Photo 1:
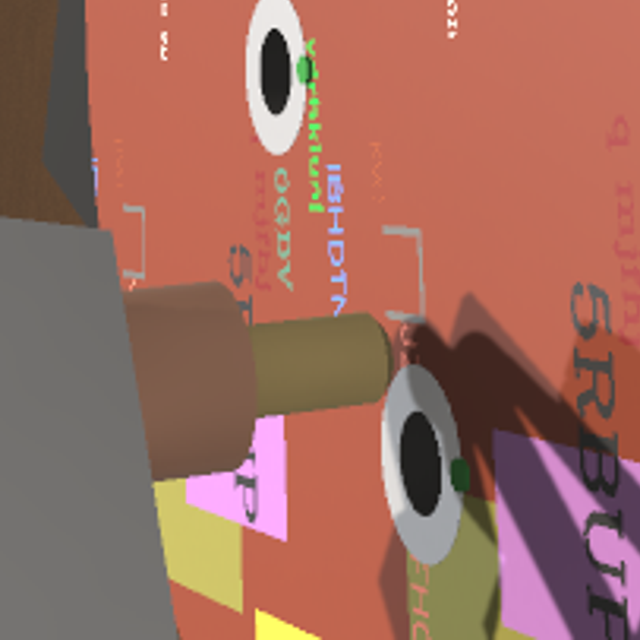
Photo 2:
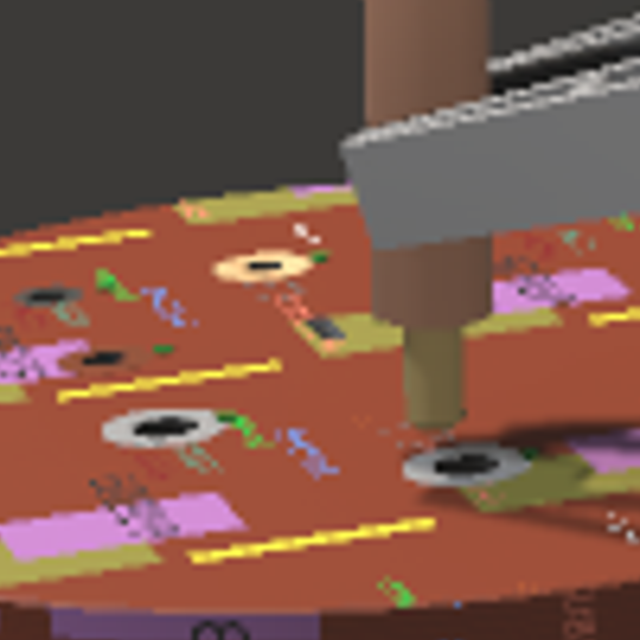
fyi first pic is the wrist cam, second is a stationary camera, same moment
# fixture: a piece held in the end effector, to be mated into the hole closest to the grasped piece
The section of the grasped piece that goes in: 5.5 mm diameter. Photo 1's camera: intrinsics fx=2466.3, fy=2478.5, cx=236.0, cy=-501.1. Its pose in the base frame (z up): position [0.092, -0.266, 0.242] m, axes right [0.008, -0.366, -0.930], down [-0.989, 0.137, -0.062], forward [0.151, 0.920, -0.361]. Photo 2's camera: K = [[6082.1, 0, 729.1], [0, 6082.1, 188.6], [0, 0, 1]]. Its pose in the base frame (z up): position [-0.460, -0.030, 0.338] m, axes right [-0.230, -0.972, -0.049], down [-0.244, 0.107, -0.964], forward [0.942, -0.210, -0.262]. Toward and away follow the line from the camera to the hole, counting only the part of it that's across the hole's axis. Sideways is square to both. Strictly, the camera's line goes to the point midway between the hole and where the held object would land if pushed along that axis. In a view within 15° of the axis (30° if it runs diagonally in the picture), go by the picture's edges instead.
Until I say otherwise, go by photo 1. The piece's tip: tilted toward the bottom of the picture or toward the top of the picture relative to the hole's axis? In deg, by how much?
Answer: up, 3 degrees
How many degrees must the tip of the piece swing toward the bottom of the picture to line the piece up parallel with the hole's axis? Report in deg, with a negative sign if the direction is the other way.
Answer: 3
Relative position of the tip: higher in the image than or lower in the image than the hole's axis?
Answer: higher
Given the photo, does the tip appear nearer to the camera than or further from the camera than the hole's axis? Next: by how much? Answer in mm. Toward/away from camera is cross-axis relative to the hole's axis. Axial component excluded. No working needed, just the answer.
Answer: further, 0.1 mm
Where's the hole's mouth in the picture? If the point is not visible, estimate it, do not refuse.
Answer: x=420, y=463
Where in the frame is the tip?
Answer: x=379, y=355
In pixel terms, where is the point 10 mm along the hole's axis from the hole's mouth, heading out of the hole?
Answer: x=274, y=476
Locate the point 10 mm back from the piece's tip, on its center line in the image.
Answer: x=235, y=373
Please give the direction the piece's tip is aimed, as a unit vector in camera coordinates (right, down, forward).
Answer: [0.92, 0.03, 0.40]
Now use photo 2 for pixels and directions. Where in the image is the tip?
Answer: x=435, y=425
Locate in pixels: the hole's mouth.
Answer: x=466, y=465
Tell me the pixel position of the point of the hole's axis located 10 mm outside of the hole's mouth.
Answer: x=459, y=359
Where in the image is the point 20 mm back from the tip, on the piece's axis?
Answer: x=430, y=215
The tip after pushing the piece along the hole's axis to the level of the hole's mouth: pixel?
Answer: x=437, y=447
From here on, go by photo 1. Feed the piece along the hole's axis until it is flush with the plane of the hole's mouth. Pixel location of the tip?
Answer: x=410, y=353
